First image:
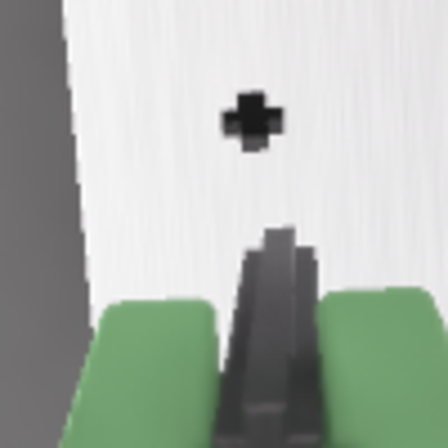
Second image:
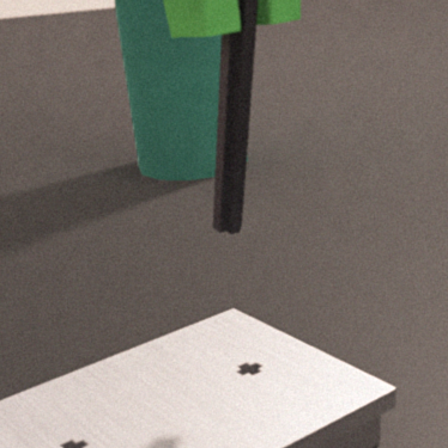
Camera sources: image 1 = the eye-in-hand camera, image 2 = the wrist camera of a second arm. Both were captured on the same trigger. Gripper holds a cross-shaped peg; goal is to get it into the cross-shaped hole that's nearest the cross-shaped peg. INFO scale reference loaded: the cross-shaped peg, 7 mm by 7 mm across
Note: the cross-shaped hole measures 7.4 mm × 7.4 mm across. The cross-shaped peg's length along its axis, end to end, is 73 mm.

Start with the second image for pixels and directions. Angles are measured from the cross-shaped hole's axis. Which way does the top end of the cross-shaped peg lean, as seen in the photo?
Right

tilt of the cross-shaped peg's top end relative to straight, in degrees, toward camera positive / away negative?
+9°

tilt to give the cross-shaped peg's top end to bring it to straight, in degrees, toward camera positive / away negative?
-9°

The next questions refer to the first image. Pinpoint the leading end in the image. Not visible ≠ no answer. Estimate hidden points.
[281, 262]

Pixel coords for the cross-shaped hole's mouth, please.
[253, 122]

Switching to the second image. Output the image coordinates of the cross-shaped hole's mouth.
[249, 368]

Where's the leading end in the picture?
[227, 228]

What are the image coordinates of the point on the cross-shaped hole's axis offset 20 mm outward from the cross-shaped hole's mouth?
[244, 303]

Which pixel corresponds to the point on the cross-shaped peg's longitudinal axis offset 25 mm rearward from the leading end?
[233, 130]

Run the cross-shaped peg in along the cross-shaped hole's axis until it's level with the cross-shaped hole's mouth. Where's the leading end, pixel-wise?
[239, 369]

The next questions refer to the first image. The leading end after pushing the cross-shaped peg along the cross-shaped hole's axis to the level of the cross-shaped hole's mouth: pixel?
[273, 135]

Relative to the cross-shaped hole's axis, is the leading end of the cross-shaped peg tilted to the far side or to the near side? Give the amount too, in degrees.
far side, 12°

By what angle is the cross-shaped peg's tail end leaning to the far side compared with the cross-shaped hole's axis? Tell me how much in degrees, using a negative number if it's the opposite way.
-12
